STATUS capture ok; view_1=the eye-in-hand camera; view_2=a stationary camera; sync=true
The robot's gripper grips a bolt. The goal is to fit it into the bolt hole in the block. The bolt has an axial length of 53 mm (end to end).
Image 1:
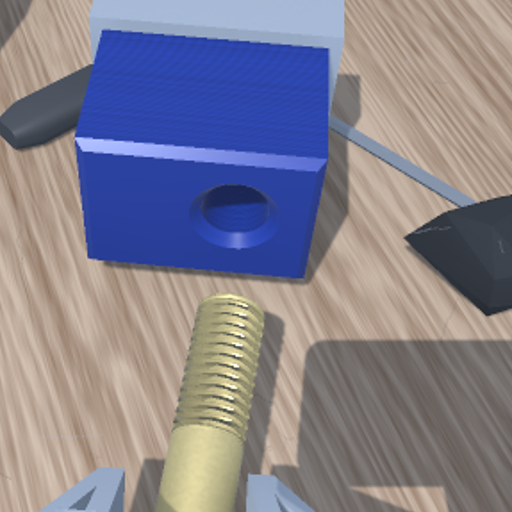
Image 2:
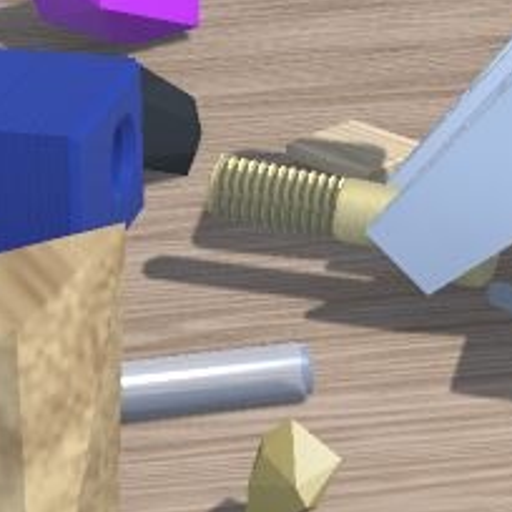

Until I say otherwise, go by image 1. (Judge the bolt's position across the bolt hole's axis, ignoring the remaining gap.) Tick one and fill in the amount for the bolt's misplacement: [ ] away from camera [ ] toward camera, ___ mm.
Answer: Away from camera, 4.5 mm
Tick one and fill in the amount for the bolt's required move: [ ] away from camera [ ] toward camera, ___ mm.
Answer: Toward camera, 4.5 mm
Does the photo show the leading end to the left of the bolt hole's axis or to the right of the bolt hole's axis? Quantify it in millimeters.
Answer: 1.0 mm right
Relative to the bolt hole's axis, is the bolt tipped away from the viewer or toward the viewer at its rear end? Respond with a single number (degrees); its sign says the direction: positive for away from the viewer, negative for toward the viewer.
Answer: 5
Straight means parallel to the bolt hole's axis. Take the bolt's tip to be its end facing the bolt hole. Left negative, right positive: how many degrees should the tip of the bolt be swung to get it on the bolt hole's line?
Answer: -4°
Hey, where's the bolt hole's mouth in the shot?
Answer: [234, 217]
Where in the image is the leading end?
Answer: [231, 311]
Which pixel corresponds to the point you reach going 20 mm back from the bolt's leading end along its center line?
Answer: [212, 415]
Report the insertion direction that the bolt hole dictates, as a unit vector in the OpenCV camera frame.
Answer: [0.10, -0.81, 0.58]
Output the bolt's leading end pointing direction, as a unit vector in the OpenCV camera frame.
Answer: [0.17, -0.85, 0.50]
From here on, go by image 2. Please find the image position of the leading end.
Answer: [216, 184]
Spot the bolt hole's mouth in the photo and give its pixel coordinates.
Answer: [123, 156]
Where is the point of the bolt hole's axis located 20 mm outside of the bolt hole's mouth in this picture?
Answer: [227, 164]
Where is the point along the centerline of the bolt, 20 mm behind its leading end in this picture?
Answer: [319, 204]
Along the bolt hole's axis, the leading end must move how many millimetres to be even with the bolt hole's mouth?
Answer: 17.5 mm
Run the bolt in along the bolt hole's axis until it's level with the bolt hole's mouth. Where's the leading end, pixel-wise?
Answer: [125, 177]
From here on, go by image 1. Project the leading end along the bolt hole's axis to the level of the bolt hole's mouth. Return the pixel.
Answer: [238, 235]
